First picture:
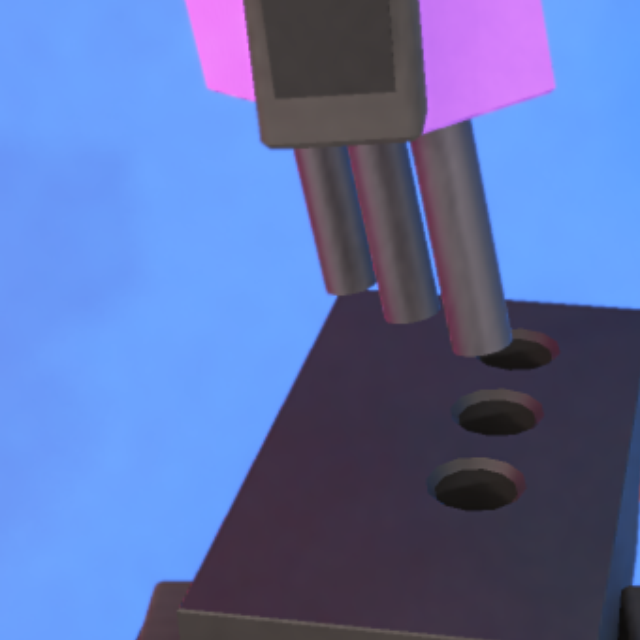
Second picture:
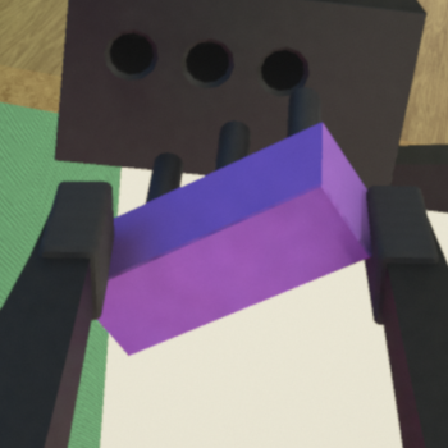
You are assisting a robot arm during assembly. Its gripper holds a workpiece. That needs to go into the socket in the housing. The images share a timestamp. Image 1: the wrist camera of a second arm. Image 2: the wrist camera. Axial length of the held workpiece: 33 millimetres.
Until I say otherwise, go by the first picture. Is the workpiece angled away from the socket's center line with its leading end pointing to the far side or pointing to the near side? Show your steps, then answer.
If it were straight, the workpiece would be seen about 63° from end-on
It's seen about 71° from end-on
Its tail end leans 71 - 63 = 8° to the far side, so its leading end points to the near side
Answer: Near side
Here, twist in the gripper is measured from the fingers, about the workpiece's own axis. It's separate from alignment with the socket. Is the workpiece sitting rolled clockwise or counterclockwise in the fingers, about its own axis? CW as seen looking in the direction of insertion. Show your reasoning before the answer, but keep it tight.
Across its leading end, its midline runs from [390, 321] to [434, 305]
Square in the fingers, that would run from [387, 317] to [437, 309]
So it's rolled about 32° counterclockwise
Answer: Counterclockwise
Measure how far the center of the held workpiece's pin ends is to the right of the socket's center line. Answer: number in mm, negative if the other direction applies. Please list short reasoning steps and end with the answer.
Leading end at [412, 313], socket at [497, 412]
Gap along the axis ≈ 11.5 mm
Pushed straight in, it lands at [414, 431]
Its miss has a component of 82.5 px left
Scale that way ≈ 11.36 px/mm
Offset = 82.5 / 11.36 = 7.3 mm
Answer: -7.3
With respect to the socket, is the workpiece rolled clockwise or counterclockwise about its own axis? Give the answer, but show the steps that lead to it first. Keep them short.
Across its leading end, its midline runs from [390, 321] to [434, 305]
Matched to the socket, that would run from [387, 316] to [437, 310]
So it's rolled about 39° counterclockwise
Answer: Counterclockwise
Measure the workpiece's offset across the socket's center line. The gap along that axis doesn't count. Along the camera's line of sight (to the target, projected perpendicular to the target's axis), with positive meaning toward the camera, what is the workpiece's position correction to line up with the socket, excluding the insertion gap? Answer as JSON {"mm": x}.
{"mm": -3.3}
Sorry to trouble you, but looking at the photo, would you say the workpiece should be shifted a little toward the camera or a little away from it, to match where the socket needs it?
away
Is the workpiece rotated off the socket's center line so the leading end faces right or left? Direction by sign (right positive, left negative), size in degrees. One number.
11
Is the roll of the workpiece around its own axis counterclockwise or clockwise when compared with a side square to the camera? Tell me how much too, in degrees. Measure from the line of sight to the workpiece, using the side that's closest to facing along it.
24° counterclockwise
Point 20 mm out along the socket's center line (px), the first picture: [499, 202]
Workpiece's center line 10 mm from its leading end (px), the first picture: [388, 199]
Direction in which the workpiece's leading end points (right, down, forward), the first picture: [0.19, 0.90, 0.40]
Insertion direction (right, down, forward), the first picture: [0.01, 0.85, 0.53]
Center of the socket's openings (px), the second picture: [207, 63]
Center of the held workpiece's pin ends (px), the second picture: [235, 133]
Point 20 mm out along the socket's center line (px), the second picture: [213, 111]
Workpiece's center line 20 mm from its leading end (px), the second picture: [226, 214]
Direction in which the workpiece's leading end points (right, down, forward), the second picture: [0.07, -0.56, 0.82]
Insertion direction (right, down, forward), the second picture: [-0.06, -0.40, 0.91]
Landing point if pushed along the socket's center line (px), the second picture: [230, 105]
